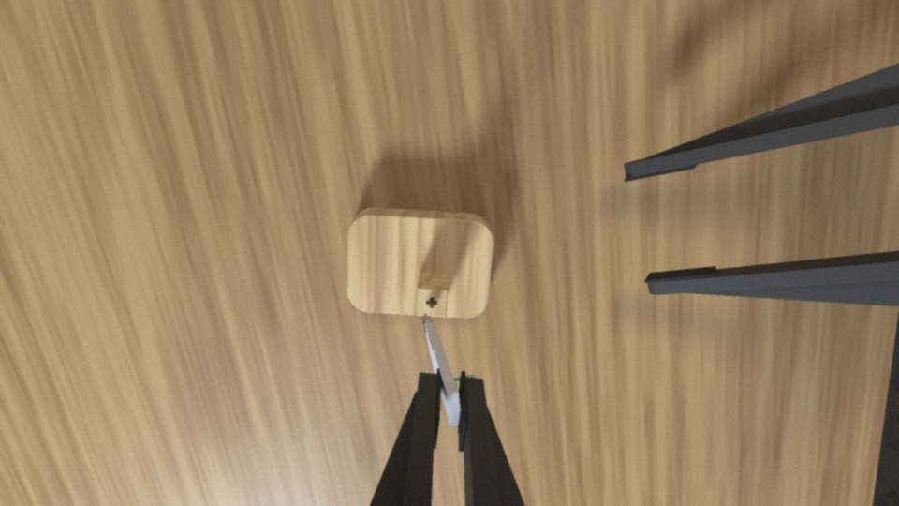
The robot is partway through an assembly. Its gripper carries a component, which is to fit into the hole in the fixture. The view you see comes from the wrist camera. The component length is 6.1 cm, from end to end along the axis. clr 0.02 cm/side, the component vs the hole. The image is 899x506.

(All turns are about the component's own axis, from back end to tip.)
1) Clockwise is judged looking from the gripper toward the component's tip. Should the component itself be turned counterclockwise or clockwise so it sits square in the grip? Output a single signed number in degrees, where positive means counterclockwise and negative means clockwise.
-12

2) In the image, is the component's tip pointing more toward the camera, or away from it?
Away
